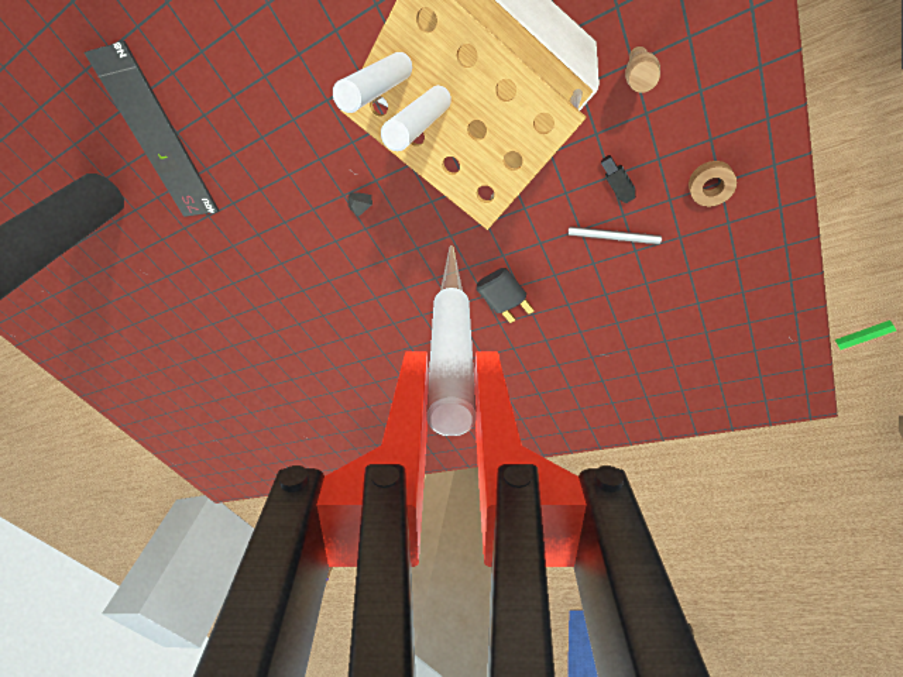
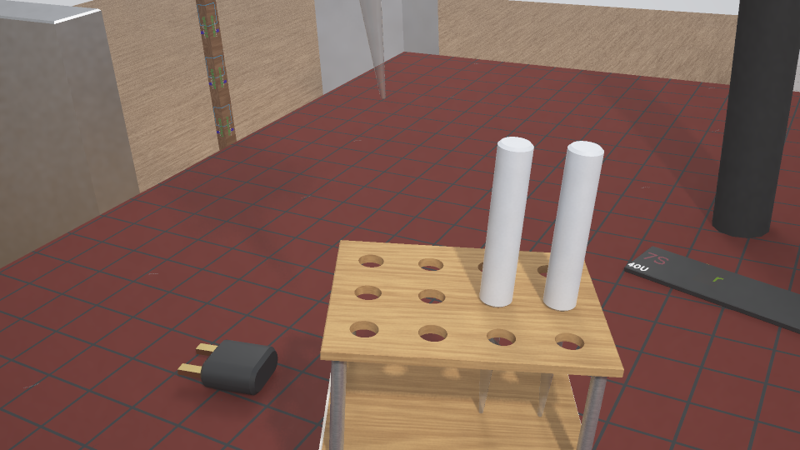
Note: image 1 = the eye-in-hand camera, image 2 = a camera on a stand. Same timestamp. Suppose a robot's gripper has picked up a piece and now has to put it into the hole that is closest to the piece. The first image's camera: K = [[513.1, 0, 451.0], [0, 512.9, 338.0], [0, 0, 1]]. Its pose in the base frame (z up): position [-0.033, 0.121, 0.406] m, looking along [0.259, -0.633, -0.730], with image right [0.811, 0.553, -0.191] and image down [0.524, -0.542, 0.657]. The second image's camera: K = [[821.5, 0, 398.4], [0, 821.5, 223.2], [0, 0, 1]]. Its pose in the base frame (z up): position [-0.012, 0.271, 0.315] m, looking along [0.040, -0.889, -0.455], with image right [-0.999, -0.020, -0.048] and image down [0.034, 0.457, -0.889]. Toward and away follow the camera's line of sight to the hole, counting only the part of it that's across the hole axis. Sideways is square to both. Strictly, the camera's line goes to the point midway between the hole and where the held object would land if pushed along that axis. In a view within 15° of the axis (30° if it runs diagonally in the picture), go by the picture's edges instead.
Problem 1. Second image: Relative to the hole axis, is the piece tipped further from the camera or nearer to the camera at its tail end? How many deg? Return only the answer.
Nearer, 15°
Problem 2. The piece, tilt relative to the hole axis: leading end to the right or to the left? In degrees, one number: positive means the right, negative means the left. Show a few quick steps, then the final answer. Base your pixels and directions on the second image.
Leading end at [383, 97]
30 mm back along its center line: [372, 16]
If it were straight, that would be at [387, 7]
The difference has a component of 14.6 px to the left
At about 3.19 px/mm, that's 14.6 / 3.19 = 4.6 mm
Its tail end leans asin(4.6 / 30) = 9° that way, so its leading end points to the right
Answer: 9
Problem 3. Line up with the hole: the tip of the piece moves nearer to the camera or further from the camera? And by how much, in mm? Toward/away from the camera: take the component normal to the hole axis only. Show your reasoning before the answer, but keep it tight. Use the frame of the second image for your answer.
The second image: leading end at [383, 97], hole at [371, 260]
The first image: leading end at [451, 247], hole at [485, 194]
Let g be the gap along the axis, d the offset away from the second image's camera, and s the offset to the right in the second image
s ≈ 1.4 mm
In the second image it looks 54.7 mm out along the axis: 0.87 g + 0.5 d = 54.7
In the first image it looks 25.1 mm out along the axis: 0.43 g + 0.9 d - 0.11 s = 25.1
Solving: g = 64.4 mm, d = -2.7 mm
Answer: Further, 2.7 mm
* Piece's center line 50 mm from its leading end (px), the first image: [451, 302]
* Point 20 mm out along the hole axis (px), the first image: [476, 210]
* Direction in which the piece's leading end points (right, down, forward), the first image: [0.00, -0.51, 0.86]
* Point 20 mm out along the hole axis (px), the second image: [373, 213]
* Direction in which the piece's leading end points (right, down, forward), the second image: [0.10, 0.73, 0.67]
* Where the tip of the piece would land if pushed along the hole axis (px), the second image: [374, 265]
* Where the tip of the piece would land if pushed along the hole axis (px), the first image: [486, 188]
